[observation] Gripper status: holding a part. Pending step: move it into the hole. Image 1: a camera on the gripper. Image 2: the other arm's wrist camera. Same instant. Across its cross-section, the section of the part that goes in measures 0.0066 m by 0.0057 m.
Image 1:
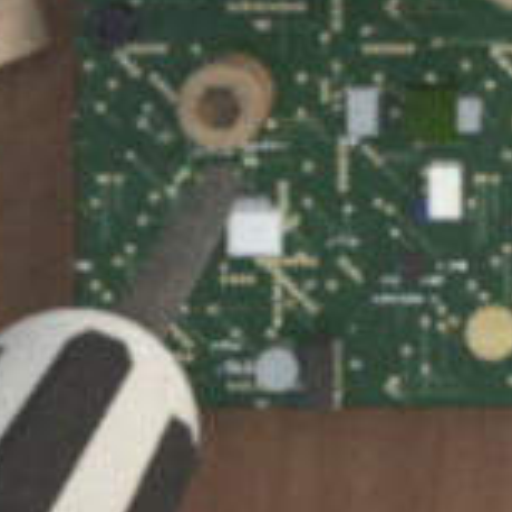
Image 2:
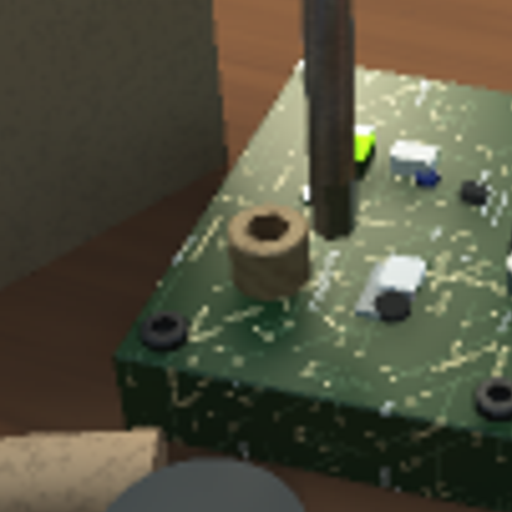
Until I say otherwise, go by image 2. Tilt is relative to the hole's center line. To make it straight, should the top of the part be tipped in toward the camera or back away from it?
It should be tipped 2 degrees in toward the camera.
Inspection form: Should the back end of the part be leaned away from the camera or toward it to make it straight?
The back end should be leaned 2° toward the camera.
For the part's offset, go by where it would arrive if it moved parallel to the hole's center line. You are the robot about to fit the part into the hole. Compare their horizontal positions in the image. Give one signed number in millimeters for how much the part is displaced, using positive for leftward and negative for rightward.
-9.4 mm
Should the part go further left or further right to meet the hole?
left
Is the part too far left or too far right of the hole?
right
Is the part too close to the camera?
Yes.
